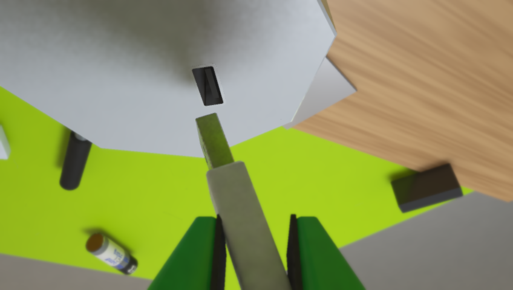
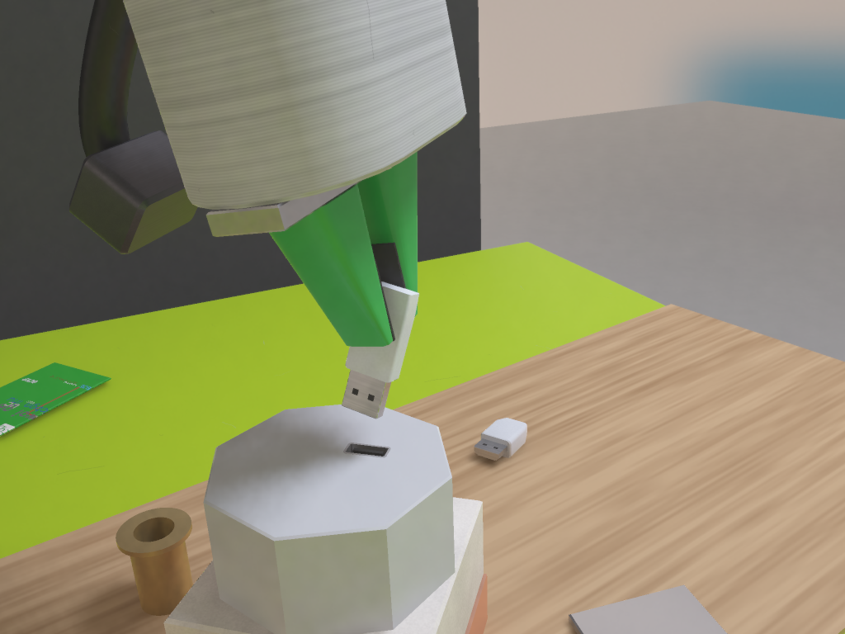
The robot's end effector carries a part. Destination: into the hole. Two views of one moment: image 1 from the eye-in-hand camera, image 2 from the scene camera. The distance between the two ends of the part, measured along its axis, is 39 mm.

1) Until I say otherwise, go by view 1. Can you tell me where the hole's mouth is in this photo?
(208, 87)
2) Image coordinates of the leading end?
(207, 128)
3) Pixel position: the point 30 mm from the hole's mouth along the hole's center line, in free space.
(207, 199)
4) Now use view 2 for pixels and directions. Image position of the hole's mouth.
(367, 450)
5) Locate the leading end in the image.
(361, 411)
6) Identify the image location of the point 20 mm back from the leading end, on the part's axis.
(377, 347)
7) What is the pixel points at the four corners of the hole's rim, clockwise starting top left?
(350, 443), (389, 448), (383, 456), (345, 452)
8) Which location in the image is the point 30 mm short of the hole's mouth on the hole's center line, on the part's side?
(360, 360)
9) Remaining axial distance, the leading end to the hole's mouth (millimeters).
13 mm
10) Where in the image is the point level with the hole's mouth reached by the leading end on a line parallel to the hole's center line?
(364, 449)
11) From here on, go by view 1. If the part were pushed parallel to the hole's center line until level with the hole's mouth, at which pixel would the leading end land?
(208, 84)
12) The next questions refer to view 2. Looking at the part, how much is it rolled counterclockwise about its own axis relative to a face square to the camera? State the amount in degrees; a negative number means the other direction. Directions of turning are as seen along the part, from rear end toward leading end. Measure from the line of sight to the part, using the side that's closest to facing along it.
-22
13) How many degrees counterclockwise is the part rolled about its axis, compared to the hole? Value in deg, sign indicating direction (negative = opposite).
-7
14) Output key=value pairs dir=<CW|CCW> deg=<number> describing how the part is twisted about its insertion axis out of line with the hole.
dir=CW deg=7
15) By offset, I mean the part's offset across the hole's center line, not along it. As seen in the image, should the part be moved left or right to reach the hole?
Right
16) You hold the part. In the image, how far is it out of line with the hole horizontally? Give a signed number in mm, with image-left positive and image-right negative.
+1 mm
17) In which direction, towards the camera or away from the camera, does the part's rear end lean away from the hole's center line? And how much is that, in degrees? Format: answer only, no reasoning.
9° away
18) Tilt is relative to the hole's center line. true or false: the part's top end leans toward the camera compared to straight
false
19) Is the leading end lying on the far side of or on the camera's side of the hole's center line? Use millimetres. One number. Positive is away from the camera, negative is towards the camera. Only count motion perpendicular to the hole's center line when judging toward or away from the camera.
0
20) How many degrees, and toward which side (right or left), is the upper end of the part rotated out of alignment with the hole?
18° to the right
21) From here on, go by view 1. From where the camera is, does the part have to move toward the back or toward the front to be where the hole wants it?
back
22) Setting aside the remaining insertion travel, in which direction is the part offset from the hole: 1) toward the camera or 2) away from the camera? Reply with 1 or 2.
1
